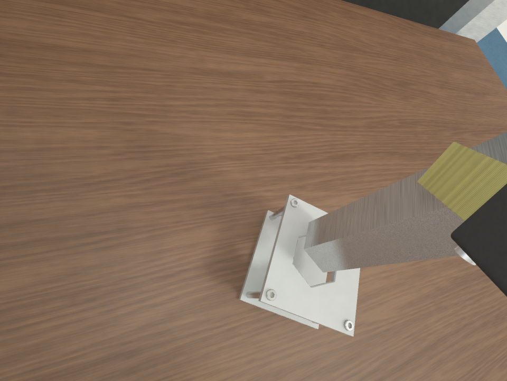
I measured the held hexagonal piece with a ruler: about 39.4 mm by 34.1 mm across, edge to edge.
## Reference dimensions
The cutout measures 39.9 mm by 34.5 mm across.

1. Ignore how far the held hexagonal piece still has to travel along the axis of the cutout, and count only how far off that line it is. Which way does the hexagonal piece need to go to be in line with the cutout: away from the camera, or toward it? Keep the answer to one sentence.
It needs to go toward the camera.

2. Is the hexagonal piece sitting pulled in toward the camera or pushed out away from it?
Pushed out away from the camera, 3 mm.

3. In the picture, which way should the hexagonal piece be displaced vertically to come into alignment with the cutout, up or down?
Down
